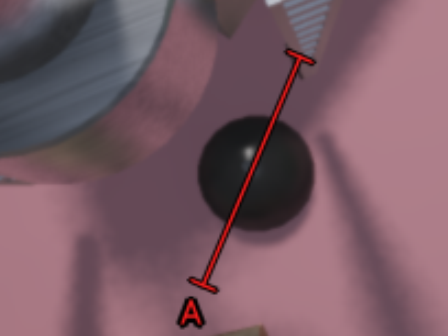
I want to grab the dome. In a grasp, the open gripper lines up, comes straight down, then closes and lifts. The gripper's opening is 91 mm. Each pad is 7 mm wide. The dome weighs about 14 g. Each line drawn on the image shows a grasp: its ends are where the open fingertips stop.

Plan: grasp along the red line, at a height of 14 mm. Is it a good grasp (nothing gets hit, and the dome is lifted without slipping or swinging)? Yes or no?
No
